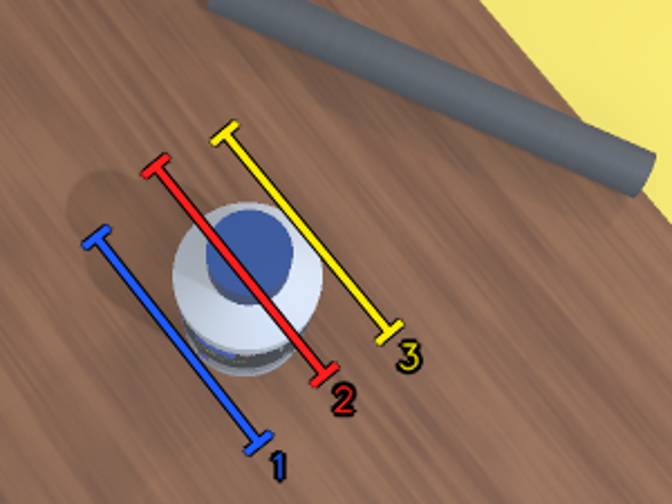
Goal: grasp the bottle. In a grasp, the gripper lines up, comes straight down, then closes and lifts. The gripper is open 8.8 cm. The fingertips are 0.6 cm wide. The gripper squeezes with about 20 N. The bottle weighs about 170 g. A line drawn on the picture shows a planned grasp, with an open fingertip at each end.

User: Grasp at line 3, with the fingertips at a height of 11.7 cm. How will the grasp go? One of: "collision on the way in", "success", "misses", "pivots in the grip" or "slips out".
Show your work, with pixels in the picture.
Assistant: Open fingertips: (224, 133) and (389, 332)
Way in: clear.
Between the pads: nothing. They close 0.5 cm to the side of it.
Answer: misses
